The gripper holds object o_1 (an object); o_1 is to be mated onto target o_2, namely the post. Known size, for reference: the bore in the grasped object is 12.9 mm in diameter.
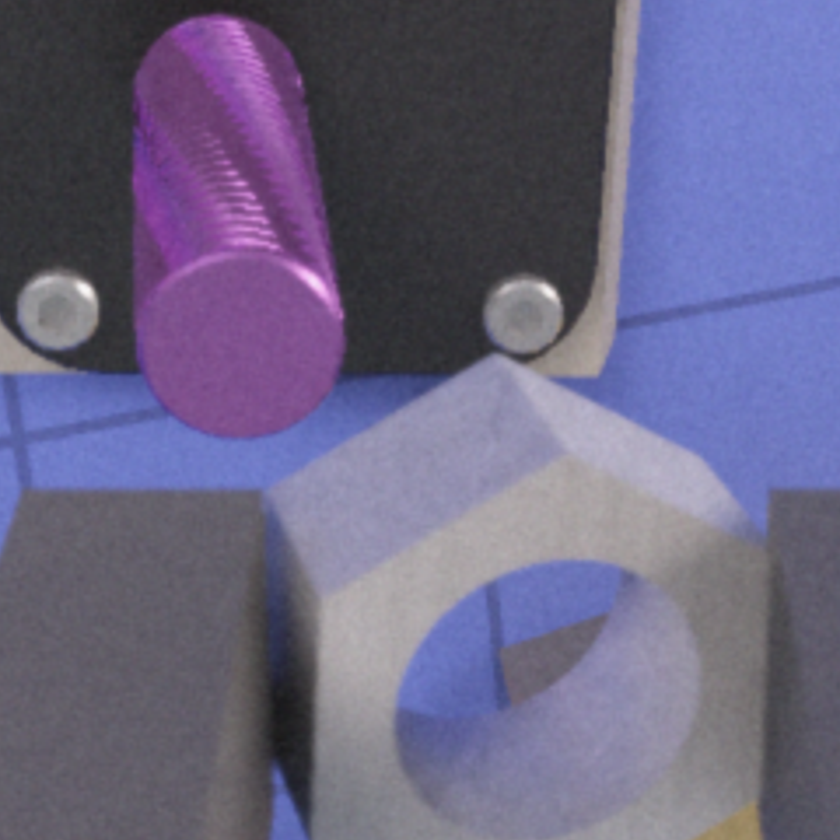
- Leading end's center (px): (478, 586)
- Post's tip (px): (241, 348)
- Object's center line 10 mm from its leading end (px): (547, 700)
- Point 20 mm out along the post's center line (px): (256, 504)
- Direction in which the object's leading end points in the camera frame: [-0.29, -0.37, 0.88]
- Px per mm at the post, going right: 18.0
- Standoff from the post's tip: 39.7 mm
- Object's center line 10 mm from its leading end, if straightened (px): (506, 701)
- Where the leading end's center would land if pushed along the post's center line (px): (400, 256)
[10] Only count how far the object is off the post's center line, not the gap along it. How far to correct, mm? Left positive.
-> 9.5 mm
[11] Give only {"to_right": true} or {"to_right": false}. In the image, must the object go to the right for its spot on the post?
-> {"to_right": false}
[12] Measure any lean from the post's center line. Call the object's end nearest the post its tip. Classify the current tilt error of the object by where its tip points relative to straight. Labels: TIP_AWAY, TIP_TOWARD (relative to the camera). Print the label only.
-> TIP_TOWARD
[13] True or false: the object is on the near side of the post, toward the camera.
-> True
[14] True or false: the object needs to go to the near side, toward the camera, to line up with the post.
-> False
